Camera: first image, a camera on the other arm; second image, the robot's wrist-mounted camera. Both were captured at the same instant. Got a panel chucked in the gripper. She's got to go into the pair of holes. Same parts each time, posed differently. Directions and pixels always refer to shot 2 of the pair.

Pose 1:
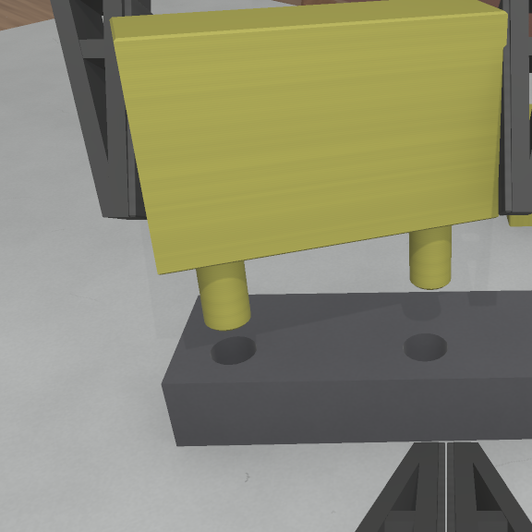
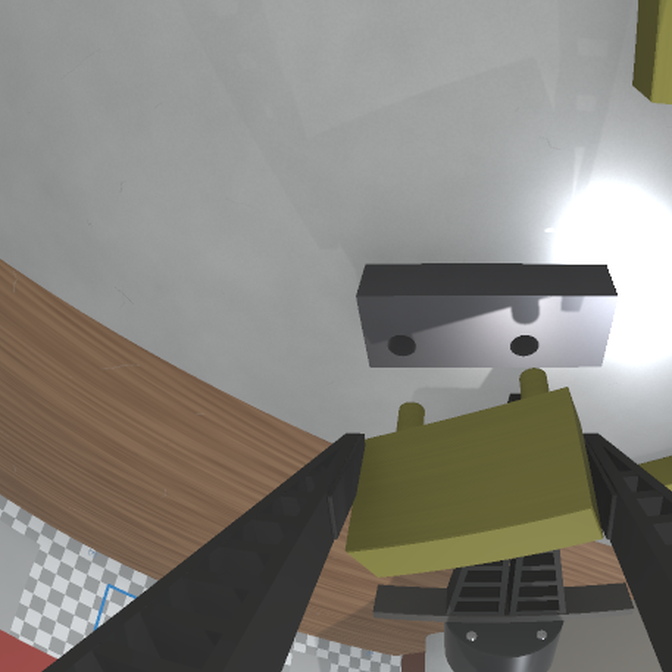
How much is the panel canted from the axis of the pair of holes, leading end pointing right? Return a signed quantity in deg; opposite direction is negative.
-0.4

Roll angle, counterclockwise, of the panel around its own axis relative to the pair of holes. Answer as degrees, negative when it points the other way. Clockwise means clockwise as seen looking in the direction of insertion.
20.7

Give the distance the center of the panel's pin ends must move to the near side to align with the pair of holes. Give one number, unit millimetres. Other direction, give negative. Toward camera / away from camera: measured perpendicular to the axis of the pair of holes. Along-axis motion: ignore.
5

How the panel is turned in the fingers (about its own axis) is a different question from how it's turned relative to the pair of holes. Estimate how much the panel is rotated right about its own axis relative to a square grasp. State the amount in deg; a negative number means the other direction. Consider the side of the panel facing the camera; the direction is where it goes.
-20.7

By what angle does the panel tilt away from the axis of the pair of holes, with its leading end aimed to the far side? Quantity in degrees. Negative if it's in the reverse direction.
3.9
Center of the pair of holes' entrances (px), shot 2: (463, 345)

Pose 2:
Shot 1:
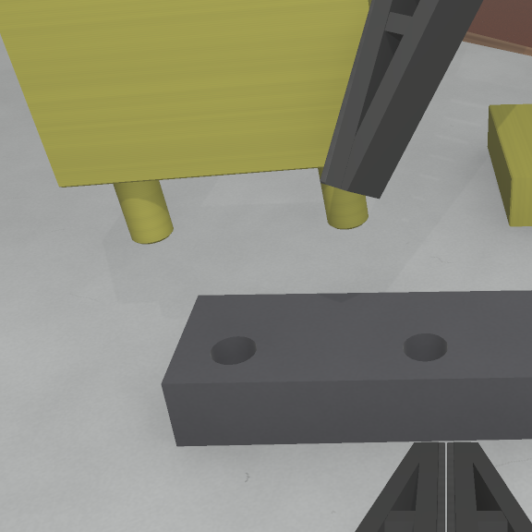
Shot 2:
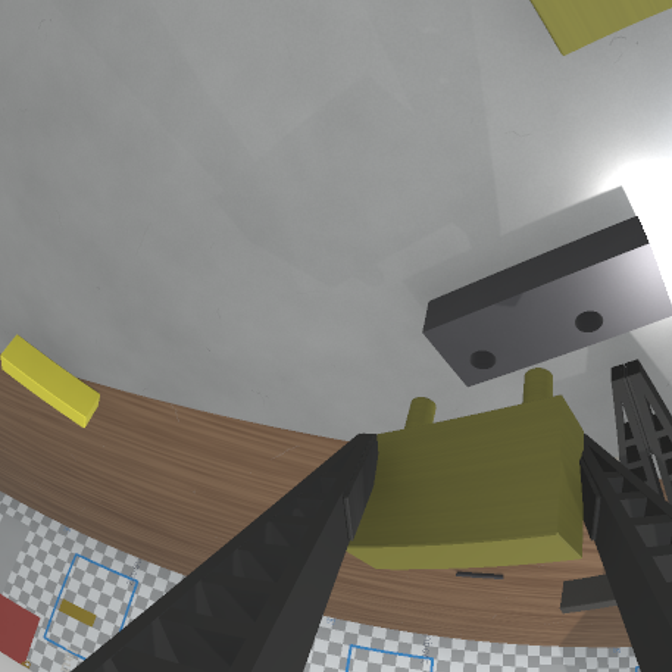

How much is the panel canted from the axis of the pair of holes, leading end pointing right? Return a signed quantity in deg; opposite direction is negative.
4.1

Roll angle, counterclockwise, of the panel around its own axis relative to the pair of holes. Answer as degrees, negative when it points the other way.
-1.0

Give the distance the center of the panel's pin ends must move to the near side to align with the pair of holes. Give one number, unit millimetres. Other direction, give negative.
-2

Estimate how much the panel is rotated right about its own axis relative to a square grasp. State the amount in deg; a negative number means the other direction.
-28.7

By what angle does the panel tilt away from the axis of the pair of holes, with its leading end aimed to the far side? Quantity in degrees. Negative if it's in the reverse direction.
-2.2
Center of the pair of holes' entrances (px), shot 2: (534, 341)

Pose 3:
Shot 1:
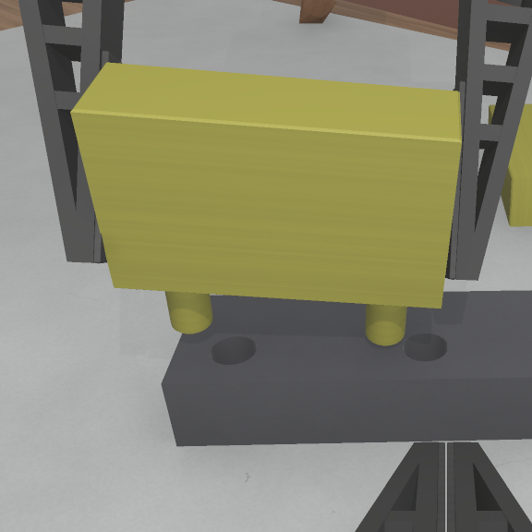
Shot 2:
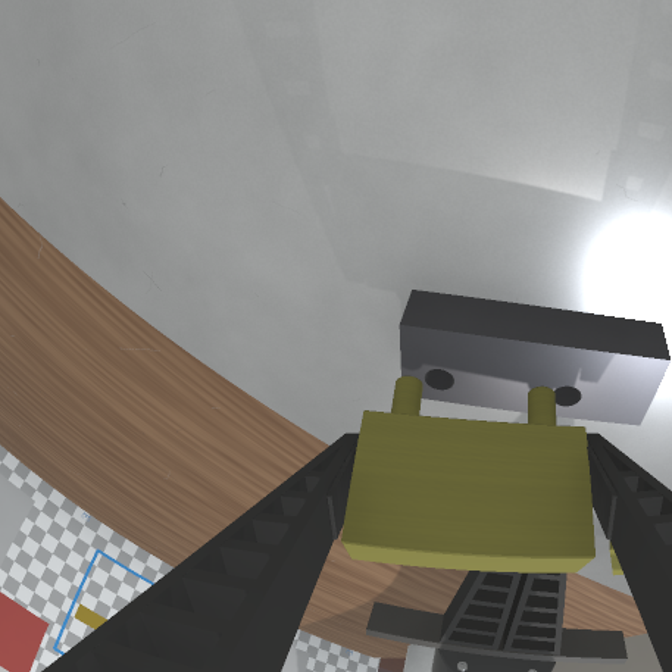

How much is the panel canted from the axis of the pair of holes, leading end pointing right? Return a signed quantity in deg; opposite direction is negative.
-4.8

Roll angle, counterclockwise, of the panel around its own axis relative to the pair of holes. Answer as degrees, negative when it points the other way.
-1.1

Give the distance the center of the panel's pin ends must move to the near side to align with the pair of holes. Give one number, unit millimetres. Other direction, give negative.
-3

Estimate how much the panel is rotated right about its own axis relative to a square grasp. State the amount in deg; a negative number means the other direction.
4.5

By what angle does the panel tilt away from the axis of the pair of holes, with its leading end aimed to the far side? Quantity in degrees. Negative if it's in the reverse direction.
-8.3
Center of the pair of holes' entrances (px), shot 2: (503, 388)

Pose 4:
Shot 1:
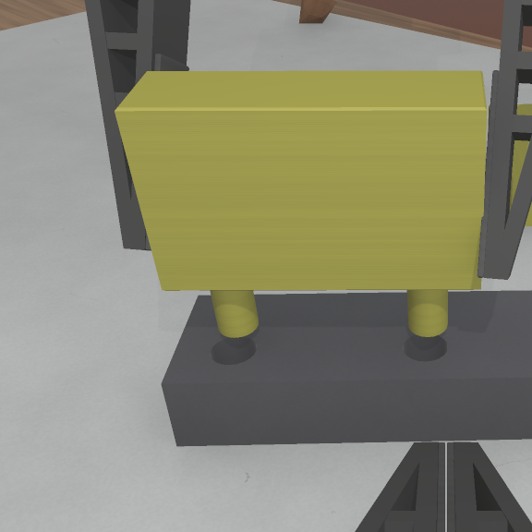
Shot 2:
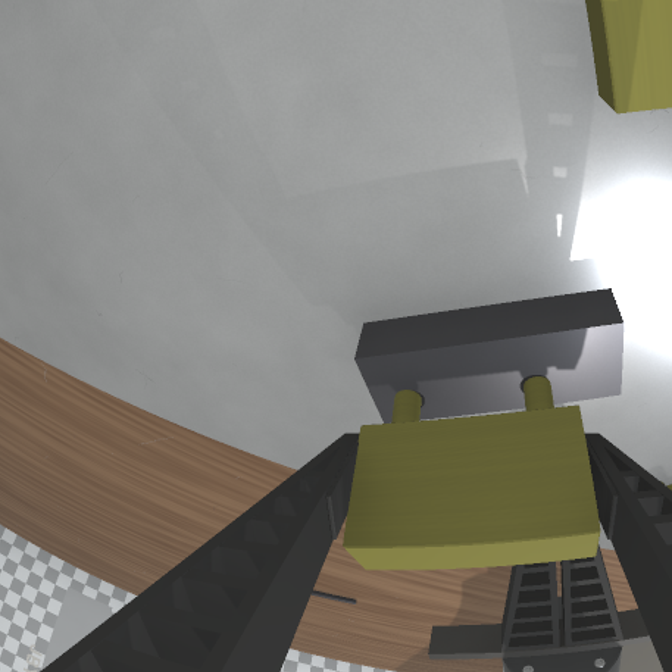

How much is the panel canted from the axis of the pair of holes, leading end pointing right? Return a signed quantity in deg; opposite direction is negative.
-0.3

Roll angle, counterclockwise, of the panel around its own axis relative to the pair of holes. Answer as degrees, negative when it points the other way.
-1.5

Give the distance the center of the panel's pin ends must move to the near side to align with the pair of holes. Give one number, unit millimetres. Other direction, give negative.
-4

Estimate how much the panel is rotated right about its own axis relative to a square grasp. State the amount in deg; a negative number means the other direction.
-8.6

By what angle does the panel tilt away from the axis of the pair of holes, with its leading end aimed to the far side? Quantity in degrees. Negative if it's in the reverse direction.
-3.1
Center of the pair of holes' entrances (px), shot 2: (471, 393)

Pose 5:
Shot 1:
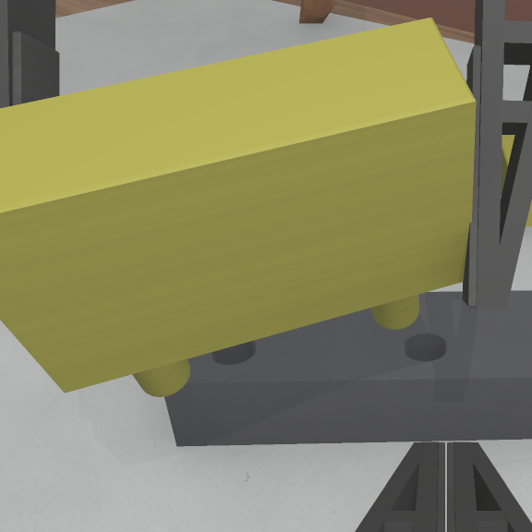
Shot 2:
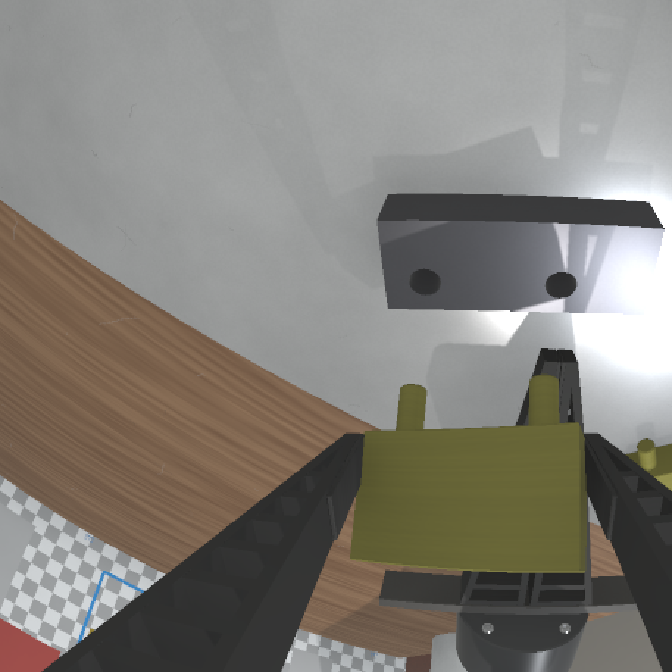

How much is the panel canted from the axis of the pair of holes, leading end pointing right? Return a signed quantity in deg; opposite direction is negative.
1.0

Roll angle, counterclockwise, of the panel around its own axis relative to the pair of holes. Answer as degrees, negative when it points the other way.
16.8

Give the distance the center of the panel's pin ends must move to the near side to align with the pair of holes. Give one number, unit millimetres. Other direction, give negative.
22

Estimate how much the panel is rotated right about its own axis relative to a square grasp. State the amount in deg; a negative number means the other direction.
-17.7

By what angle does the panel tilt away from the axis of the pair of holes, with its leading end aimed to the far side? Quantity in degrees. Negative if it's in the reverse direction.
-21.6
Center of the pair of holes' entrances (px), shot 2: (493, 283)
